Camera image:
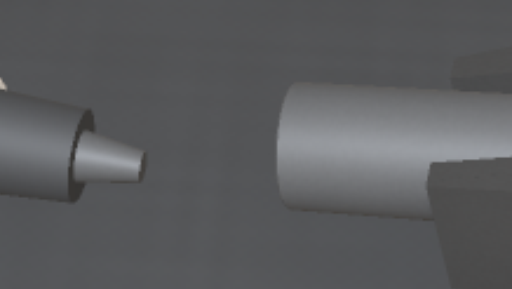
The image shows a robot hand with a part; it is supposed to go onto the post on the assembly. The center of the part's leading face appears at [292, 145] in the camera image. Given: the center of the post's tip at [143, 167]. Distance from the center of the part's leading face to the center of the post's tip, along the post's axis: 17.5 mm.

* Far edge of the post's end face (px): [146, 167]
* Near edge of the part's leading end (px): [275, 142]
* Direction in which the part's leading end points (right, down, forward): [-0.94, -0.01, 0.34]
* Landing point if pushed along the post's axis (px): [162, 123]
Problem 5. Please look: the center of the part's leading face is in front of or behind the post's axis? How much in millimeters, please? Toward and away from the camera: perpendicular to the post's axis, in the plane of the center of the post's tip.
Behind, 7.8 mm
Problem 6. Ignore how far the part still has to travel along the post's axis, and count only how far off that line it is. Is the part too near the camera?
No
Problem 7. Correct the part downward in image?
Yes
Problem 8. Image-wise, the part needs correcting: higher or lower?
Lower
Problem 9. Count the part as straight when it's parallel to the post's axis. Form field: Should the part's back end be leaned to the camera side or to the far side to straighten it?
The back end should be leaned 8° to the far side.
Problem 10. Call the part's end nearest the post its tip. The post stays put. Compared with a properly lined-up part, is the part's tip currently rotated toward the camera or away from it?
The tip is rotated 8° away from the camera.
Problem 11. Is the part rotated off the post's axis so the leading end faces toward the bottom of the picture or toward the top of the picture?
Down
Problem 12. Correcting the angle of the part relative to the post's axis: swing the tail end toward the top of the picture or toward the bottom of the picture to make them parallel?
Down
